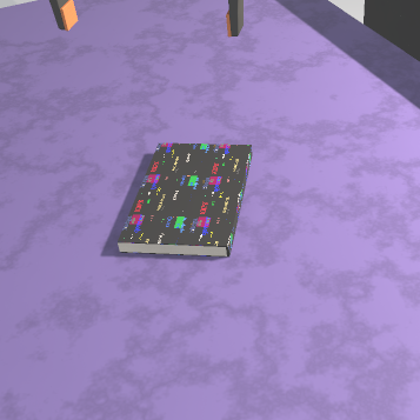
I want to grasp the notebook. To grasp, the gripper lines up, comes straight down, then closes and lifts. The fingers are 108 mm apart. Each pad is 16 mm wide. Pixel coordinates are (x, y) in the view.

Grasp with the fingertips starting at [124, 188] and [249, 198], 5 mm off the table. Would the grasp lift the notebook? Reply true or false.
true
